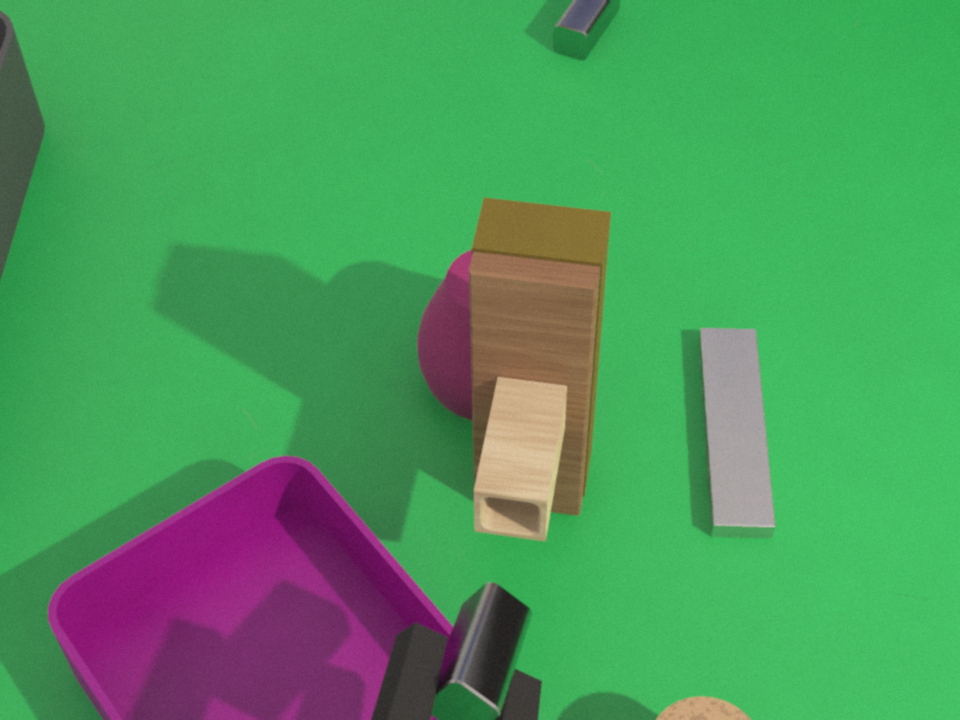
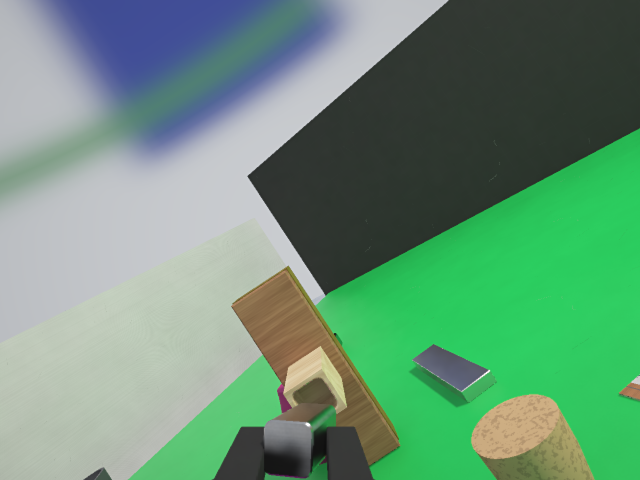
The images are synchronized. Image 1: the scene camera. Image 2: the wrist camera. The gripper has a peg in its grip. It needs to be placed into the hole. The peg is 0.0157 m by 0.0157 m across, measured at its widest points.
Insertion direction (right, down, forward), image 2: [0.00, 0.00, 1.00]
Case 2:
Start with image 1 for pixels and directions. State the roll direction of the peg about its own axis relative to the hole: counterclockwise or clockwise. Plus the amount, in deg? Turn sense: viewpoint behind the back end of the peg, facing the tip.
Clockwise, 33.3°
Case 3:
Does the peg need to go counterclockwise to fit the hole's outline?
Yes
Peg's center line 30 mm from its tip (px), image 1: (468, 689)
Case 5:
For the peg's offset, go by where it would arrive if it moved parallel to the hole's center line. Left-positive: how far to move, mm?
1 mm
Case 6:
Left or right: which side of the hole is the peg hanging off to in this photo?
right
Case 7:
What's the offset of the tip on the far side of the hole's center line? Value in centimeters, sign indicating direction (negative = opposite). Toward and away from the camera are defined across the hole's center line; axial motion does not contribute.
-0.2
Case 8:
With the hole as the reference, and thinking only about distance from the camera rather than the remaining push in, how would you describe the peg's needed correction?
Further from the camera
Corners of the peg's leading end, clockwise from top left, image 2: (297, 403), (335, 406), (334, 447), (296, 444)
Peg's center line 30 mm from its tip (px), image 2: (294, 443)
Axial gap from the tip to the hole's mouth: 3.1 cm
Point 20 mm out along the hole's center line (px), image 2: (315, 419)
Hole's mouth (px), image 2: (315, 400)
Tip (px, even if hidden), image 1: (496, 609)
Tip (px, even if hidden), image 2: (315, 425)
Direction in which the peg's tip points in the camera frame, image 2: [0.23, 0.21, 0.95]
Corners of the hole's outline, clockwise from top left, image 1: (481, 497), (538, 504), (537, 535), (482, 528)
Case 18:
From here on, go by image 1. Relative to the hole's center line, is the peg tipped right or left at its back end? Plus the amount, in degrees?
Left, 6.2°
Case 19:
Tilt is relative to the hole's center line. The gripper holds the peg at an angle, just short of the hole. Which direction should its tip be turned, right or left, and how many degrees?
Left, 6.2 degrees
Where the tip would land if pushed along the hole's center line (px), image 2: (315, 396)
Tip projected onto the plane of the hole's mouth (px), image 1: (514, 514)
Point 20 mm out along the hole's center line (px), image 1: (498, 577)
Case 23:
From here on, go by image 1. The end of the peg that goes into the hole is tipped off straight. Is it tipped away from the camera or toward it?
away
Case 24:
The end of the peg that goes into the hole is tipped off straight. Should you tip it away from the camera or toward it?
toward
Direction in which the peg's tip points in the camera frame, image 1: [0.24, -0.53, 0.81]
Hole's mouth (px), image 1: (510, 516)
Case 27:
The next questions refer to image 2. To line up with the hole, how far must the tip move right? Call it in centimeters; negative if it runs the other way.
0.0
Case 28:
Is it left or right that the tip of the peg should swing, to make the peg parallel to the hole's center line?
Left
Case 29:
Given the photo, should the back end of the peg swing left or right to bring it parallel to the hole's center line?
Right
